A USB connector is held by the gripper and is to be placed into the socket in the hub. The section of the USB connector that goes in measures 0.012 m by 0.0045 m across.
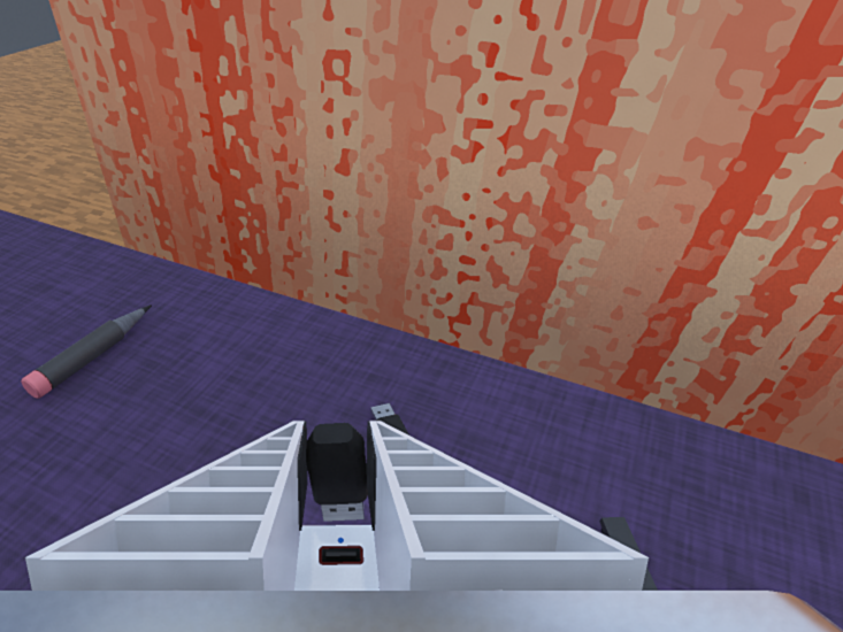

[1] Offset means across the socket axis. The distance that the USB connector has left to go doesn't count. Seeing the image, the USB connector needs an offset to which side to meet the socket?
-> The left
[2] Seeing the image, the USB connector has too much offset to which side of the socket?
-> The right
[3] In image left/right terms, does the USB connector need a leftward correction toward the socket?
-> Yes
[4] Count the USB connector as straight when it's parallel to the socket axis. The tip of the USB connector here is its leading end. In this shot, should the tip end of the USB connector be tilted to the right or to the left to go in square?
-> It should be tilted to the left.
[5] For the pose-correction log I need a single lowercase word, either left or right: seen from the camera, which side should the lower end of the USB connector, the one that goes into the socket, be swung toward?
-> left
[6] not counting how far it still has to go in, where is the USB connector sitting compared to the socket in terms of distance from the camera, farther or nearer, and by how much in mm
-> farther, 1.4 mm
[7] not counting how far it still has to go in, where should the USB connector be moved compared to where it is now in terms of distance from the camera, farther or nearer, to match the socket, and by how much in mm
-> nearer, 1.4 mm
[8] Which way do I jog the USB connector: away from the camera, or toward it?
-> toward
